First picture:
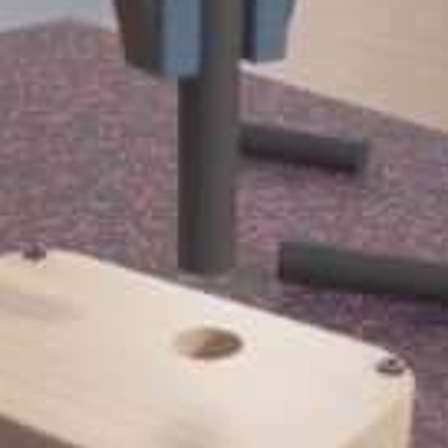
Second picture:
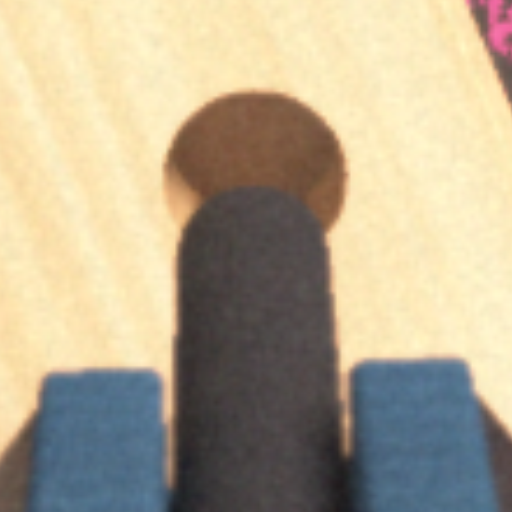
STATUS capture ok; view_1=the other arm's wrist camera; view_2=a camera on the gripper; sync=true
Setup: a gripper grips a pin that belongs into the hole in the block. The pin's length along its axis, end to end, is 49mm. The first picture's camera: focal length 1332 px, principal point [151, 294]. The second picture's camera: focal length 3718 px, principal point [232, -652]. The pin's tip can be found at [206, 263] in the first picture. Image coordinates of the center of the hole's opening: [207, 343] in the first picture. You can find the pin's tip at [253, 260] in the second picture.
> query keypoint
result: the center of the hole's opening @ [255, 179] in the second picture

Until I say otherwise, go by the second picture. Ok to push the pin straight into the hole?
Yes. It's lined up and straight, so guide it straight in.
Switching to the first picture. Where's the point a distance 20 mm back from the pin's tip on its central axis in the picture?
[208, 137]
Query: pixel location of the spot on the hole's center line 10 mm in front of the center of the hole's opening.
[208, 285]
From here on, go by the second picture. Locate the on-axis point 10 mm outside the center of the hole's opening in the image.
[257, 237]
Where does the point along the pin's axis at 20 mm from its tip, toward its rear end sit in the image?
[257, 399]
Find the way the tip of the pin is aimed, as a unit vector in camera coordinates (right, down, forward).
[-0.01, -0.12, 0.99]
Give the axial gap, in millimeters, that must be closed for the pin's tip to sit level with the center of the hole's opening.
13.6 mm
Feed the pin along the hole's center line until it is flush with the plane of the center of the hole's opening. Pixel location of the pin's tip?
[250, 179]
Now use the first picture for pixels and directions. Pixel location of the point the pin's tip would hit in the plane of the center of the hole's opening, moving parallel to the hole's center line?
[205, 344]
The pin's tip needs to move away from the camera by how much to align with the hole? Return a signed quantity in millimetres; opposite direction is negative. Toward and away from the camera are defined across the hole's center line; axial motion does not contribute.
0.2
